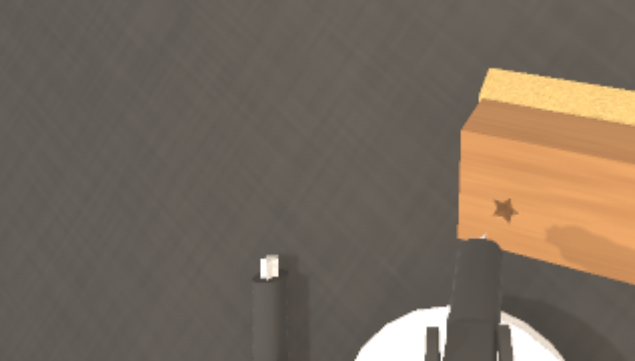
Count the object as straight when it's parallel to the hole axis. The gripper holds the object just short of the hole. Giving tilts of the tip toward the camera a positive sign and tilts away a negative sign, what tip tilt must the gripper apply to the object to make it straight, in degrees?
+7.7°
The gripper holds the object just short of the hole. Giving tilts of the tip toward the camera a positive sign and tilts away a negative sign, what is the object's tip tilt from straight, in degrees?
-7.7°
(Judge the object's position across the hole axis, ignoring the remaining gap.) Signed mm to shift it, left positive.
-2.1 mm
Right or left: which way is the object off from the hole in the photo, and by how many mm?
Left, 2.1 mm
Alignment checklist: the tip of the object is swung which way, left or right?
left
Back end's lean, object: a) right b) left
a
